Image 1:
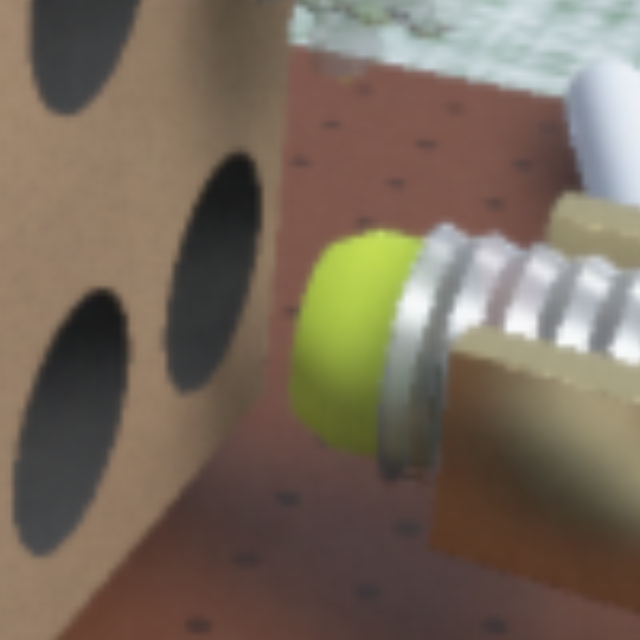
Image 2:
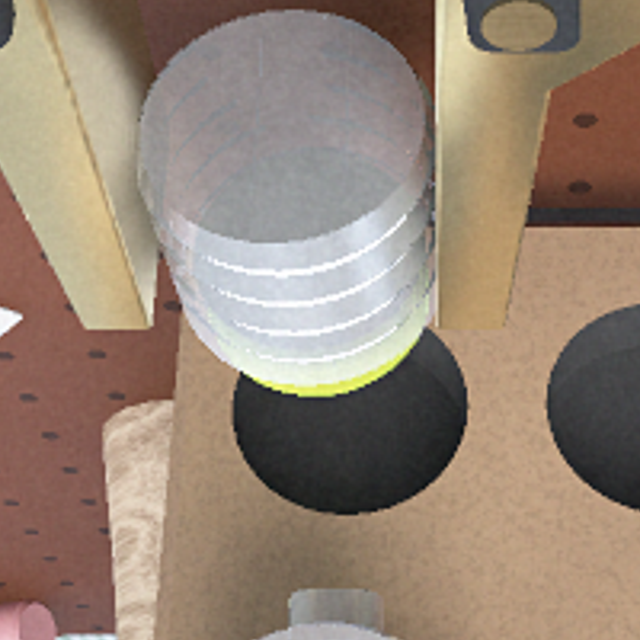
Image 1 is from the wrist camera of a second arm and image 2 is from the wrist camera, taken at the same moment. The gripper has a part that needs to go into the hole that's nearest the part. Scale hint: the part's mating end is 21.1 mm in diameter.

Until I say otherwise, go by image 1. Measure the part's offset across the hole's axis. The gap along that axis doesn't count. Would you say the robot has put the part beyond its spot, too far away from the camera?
Yes
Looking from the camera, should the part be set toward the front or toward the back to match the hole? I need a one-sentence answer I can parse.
It should be set toward the front.
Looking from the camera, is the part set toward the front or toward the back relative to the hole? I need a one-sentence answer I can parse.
It is set toward the back.
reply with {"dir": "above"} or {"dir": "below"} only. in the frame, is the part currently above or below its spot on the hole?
{"dir": "below"}
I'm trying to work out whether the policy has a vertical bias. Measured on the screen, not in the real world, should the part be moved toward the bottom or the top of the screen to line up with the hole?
Top
